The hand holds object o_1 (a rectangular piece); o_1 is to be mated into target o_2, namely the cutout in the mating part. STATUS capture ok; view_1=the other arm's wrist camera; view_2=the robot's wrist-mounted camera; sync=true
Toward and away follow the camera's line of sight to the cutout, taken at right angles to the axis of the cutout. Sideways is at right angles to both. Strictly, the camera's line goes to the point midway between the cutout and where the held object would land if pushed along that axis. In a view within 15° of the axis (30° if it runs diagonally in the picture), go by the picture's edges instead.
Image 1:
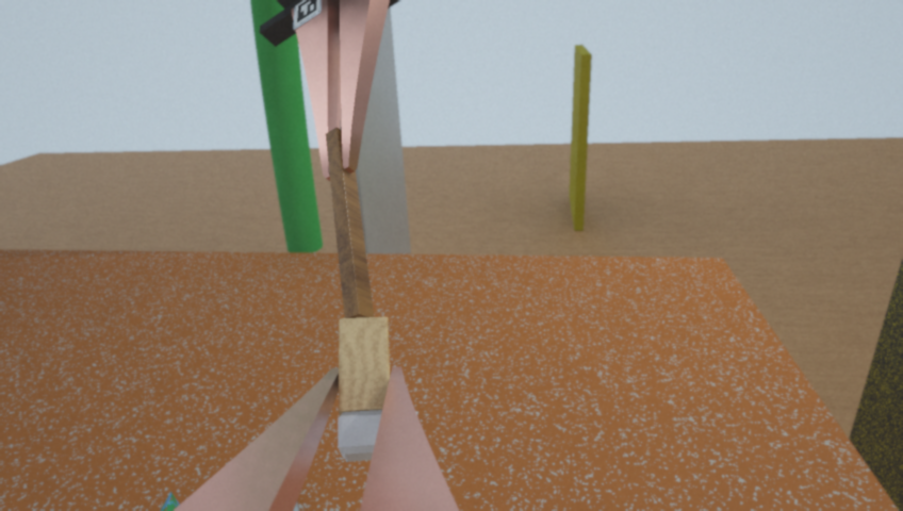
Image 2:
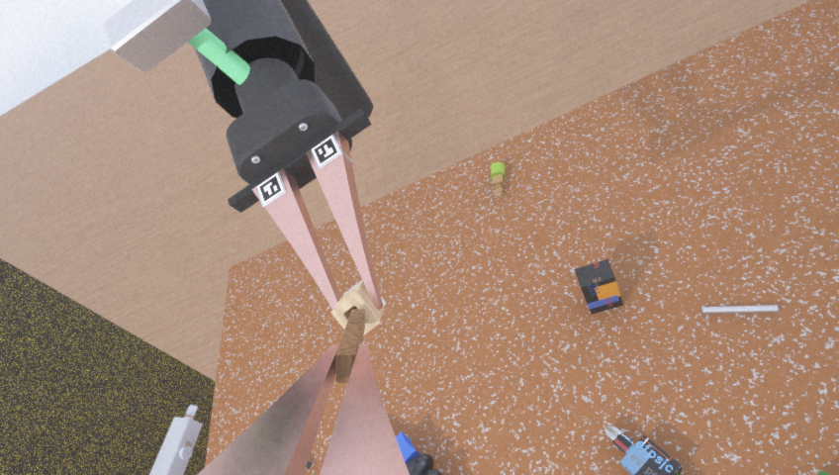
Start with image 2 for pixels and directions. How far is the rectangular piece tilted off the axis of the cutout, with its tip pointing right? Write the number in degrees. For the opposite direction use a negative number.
-2

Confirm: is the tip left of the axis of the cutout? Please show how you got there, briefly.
Tip at (358, 318), cutout at (355, 317)
Gap along the axis ≈ 3.3 mm
Pushed straight in, it lands at (359, 316)
Its miss has a component of 3.1 px right
Scale that way ≈ 2.14 px/mm
Offset = 3.1 / 2.14 = 1.4 mm
Answer: No

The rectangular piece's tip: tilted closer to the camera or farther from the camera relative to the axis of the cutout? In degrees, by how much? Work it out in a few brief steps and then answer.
If it were straight, the rectangular piece would be seen about 17° from end-on
It's seen about 12° from end-on
Its rear end leans 17 - 12 = 5° closer to the camera, so its tip points farther from the camera
Answer: 5° farther

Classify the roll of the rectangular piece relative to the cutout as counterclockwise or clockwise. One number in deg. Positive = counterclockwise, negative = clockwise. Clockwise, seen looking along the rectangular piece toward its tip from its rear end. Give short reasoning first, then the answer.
Across its tip, its midline runs from (351, 319) to (365, 318)
Matched to the cutout, that would run from (352, 322) to (363, 314)
So it's rolled about 36° clockwise
Answer: -36
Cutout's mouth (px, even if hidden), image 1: (364, 327)
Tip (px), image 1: (359, 319)
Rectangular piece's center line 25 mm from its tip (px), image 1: (352, 254)
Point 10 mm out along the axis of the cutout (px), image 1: (364, 300)
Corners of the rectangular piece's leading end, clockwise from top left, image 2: (351, 309), (364, 309), (365, 328), (351, 328)
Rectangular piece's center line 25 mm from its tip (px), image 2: (355, 331)
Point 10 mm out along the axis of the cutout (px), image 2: (352, 323)
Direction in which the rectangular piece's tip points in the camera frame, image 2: [-0.05, -0.06, 1.00]
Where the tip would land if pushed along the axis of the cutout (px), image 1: (359, 328)
